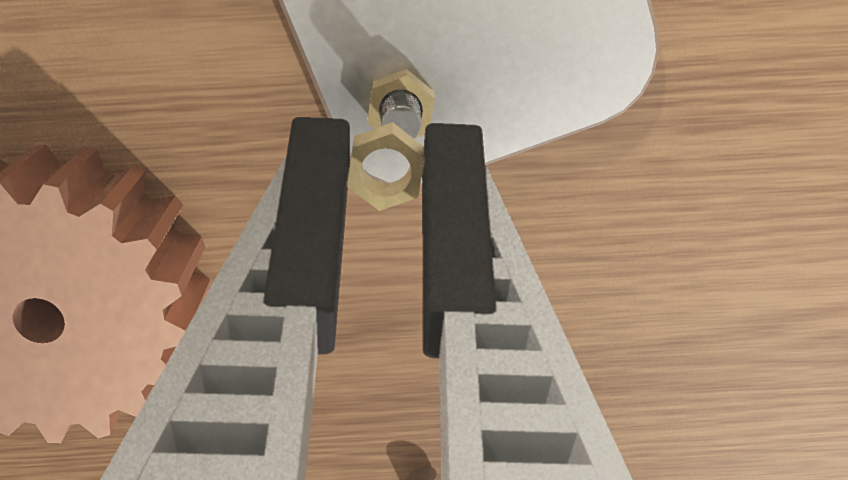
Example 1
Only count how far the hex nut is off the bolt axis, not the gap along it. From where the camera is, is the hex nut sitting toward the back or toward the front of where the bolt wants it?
back
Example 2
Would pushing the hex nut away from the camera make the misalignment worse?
Yes
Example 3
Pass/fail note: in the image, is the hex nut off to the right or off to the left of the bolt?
Off to the left
